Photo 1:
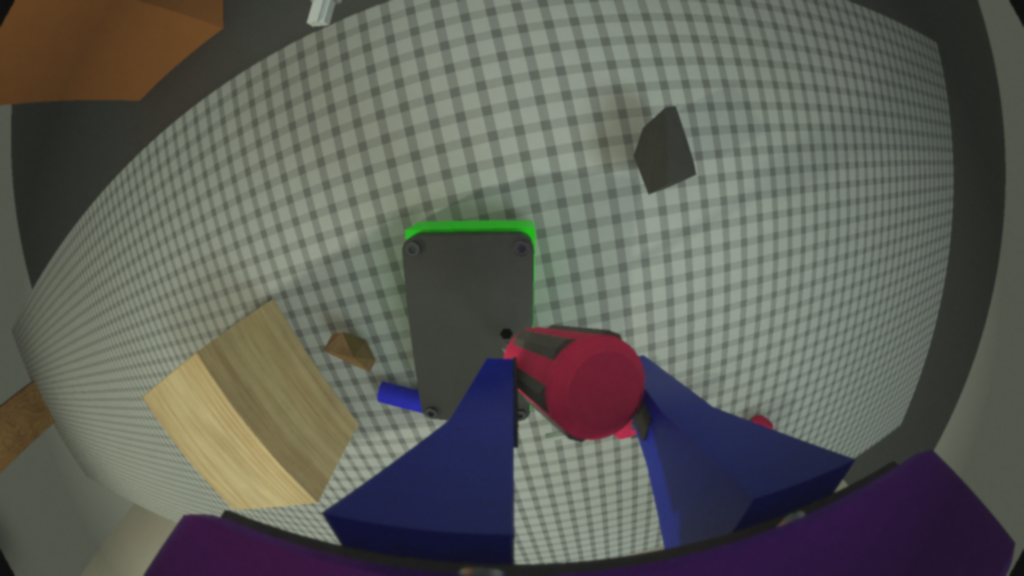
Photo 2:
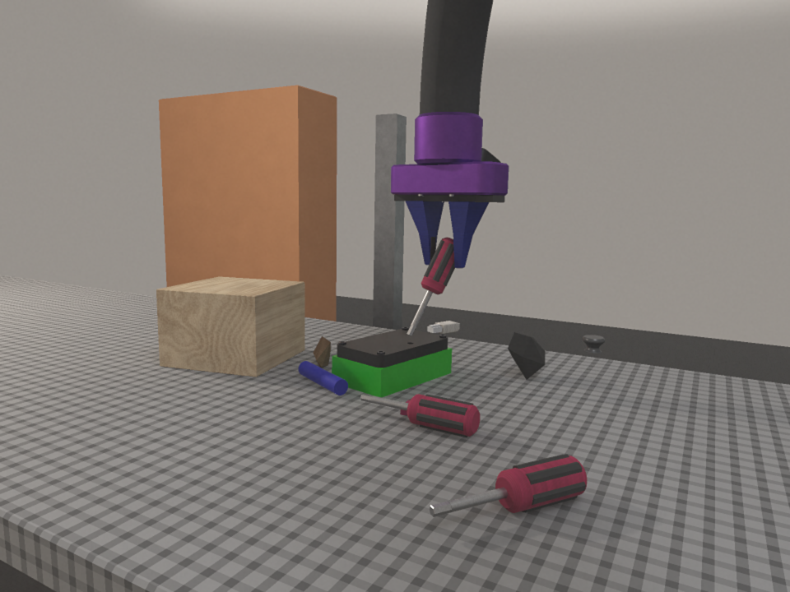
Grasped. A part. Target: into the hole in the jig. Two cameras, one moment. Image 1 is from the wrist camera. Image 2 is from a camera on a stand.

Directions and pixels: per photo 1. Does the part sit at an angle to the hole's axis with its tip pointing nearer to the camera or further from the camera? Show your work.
Tip at (507, 347)
50 mm back along its center line: (539, 362)
If it were straight, that would be at (505, 419)
The difference has a component of 48.7 px nearer to the camera
At about 2.51 px/mm, that's 48.7 / 2.51 = 19.4 mm
Its back end leans asin(19.4 / 50) = 23° that way, so its tip points further from the camera
=> further
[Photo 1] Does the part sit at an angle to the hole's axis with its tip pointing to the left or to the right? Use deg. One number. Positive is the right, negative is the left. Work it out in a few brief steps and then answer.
Tip at (507, 347)
50 mm back along its center line: (539, 362)
If it were straight, that would be at (505, 419)
The difference has a component of 31.5 px to the right
At about 3.13 px/mm, that's 31.5 / 3.13 = 10.1 mm
Its back end leans asin(10.1 / 50) = 12° that way, so its tip points to the left
=> -12
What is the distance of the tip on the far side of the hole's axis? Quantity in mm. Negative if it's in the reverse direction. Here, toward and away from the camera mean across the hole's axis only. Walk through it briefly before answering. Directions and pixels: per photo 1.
Photo 1: tip at (507, 347), hole at (506, 334)
Photo 2: tip at (409, 335), hole at (410, 343)
Let g be the gap along the axis, d the offset away from photo 1's camera, and s the offset to the right in photo 1
s ≈ 0.5 mm
In photo 1 it looks 6.0 mm out along the axis: 0.44 g + 0.9 d = 6.0
In photo 2 it looks 7.2 mm out along the axis: 0.97 g - 0.18 d - 0.16 s = 7.2
Solving: g = 8.0 mm, d = 2.7 mm
=> +2.7
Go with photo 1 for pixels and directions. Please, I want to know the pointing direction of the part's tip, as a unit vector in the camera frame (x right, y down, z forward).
[-0.21, 0.07, 0.97]
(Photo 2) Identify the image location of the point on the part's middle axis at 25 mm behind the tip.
(420, 310)
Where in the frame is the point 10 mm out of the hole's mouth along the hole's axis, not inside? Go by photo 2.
(410, 332)
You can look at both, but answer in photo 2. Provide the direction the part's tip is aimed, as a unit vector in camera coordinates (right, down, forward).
[-0.43, 0.90, 0.00]
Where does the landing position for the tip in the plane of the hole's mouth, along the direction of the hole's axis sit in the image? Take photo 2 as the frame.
(409, 343)
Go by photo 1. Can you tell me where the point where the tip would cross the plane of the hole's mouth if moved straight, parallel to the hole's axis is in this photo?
(507, 339)
